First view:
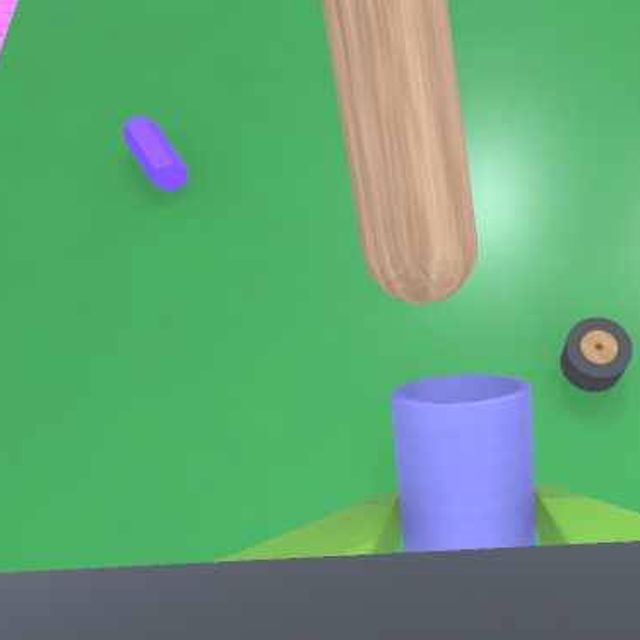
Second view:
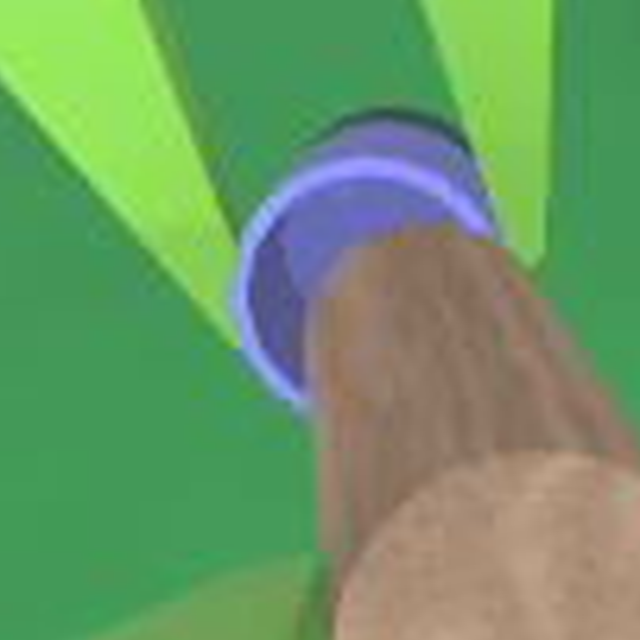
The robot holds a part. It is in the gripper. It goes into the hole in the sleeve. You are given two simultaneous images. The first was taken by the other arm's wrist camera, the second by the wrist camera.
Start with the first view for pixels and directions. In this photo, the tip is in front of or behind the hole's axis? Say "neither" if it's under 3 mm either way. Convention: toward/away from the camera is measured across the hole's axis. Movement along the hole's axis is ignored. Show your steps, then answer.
Tip at (428, 303), hole at (461, 387)
Gap along the axis ≈ 14.0 mm
Pushed straight in, it lands at (434, 387)
Its miss has a component of 1.7 px away from the viewer
Scale that way ≈ 1.24 px/mm
Offset = 1.7 / 1.24 = 1.4 mm
So: neither

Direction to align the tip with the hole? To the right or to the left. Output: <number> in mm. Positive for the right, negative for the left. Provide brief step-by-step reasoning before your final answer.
Tip at (428, 303), hole at (461, 387)
Gap along the axis ≈ 14.0 mm
Pushed straight in, it lands at (434, 387)
Its miss has a component of 26.9 px to the left
Scale that way ≈ 5.99 px/mm
Offset = 26.9 / 5.99 = 4.5 mm
So: 4.5

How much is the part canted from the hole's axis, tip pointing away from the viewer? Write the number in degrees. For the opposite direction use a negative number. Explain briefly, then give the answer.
Tip at (428, 303)
30 mm back along its center line: (400, 107)
If it were straight, that would be at (415, 103)
The difference has a component of 2.6 px away from the viewer
At about 1.53 px/mm, that's 2.6 / 1.53 = 1.7 mm
Its rear end leans asin(1.7 / 30) = 3° that way, so its tip points toward the viewer
So: -3
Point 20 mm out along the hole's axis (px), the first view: (454, 264)
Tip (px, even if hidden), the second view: (419, 318)
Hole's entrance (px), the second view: (368, 294)
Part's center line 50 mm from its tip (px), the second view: (478, 483)
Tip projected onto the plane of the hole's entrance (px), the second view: (423, 291)
